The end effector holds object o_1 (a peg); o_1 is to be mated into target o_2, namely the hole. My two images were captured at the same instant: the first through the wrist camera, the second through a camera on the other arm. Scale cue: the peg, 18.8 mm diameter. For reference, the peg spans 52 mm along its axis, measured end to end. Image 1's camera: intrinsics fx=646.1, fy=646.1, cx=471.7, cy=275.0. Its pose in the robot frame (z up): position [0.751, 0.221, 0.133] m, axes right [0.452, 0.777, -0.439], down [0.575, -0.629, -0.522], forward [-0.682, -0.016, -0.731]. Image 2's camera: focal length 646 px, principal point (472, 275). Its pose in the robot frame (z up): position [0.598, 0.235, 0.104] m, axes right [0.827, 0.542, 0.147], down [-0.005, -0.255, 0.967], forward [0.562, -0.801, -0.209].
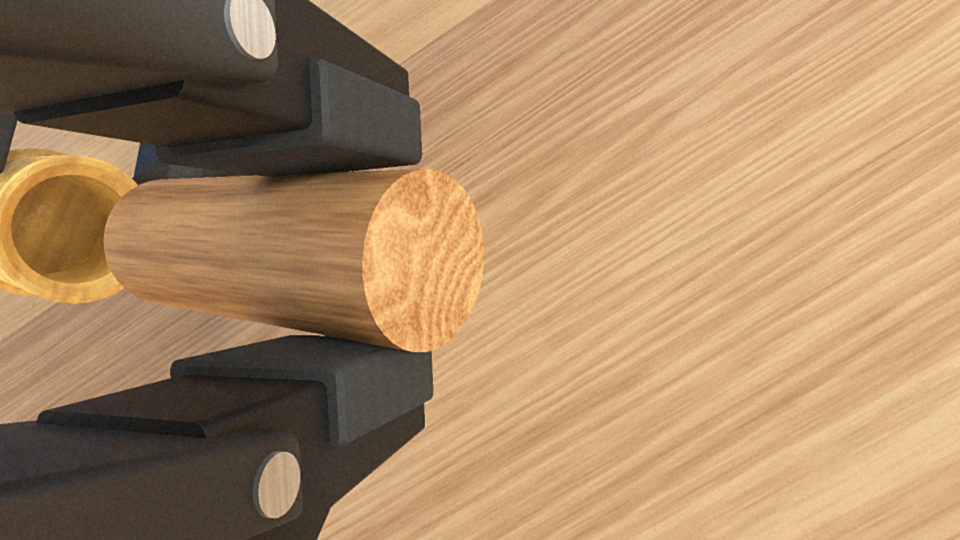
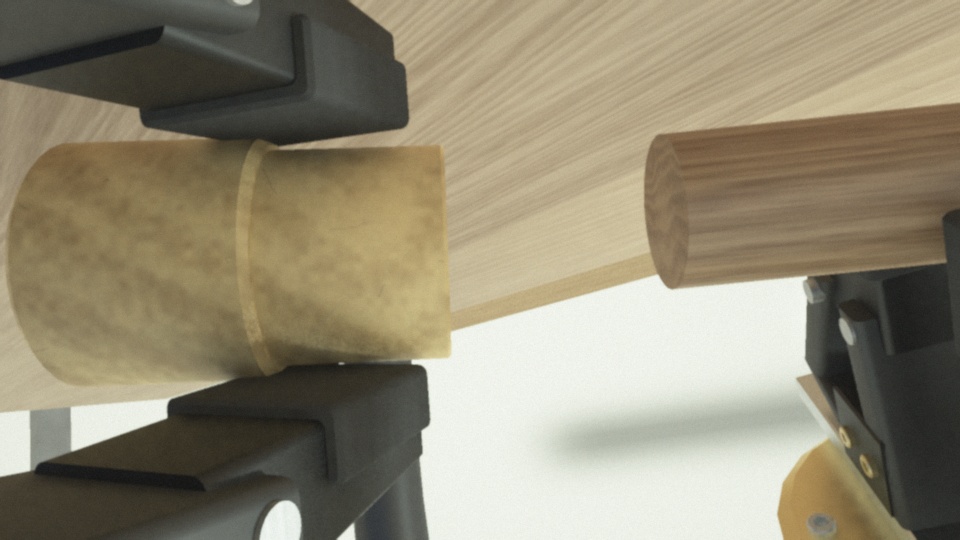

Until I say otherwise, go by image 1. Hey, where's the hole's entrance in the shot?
(79, 230)
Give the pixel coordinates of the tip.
(169, 242)
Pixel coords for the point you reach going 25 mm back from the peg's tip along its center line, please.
(269, 249)
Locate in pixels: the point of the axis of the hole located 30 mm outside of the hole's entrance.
(151, 243)
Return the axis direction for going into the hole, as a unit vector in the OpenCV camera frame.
[-0.74, -0.11, 0.66]
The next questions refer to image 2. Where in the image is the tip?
(663, 212)
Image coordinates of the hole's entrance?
(447, 252)
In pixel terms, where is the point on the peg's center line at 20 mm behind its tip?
(830, 195)
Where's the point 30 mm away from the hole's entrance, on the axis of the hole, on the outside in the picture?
(690, 243)
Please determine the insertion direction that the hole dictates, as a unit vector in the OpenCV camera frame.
[-1.00, 0.04, -0.04]
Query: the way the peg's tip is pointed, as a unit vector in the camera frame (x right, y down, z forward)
[-0.99, 0.10, 0.03]
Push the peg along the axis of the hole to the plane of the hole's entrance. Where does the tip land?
(446, 220)
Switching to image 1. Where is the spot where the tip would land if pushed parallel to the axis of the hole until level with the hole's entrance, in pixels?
(105, 231)
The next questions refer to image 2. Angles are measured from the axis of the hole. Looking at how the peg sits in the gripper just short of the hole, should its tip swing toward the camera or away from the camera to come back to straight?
Its tip should swing 4° toward the camera.
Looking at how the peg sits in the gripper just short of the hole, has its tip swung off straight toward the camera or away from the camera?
Its tip has swung 4° away from the camera.
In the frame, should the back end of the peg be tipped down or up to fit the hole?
down
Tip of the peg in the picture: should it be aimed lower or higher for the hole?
higher
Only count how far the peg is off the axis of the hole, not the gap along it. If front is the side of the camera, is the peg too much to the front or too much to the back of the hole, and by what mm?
Too much to the front, 1.2 mm.
